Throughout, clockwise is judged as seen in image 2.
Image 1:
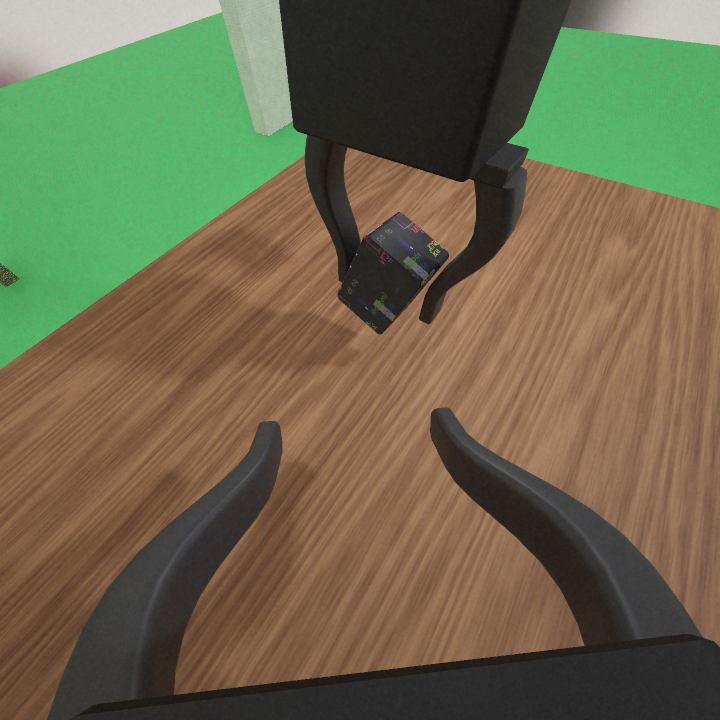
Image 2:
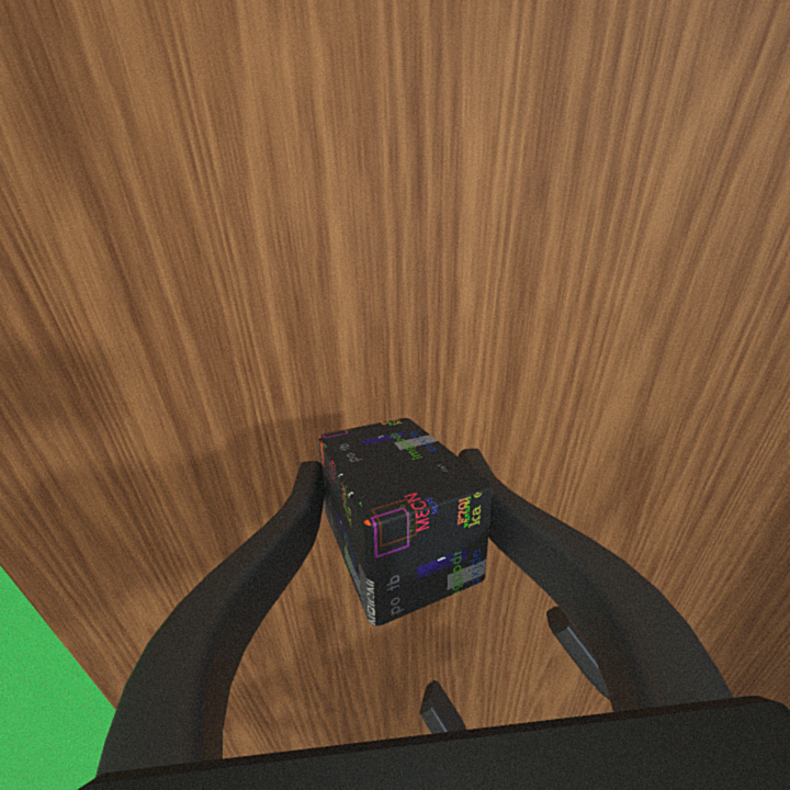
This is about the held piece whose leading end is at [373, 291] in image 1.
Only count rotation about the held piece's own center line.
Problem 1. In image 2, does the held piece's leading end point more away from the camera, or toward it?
Away
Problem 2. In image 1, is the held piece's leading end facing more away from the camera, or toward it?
Toward
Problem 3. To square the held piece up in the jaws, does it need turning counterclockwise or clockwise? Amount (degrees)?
Clockwise, 20°
